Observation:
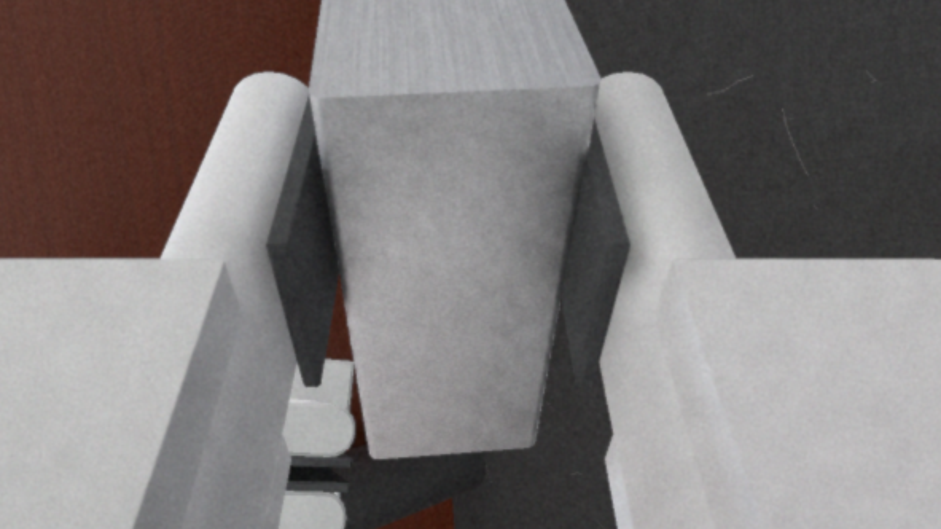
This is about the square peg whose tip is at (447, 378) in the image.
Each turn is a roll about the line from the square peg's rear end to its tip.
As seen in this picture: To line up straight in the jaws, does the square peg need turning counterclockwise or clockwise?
clockwise
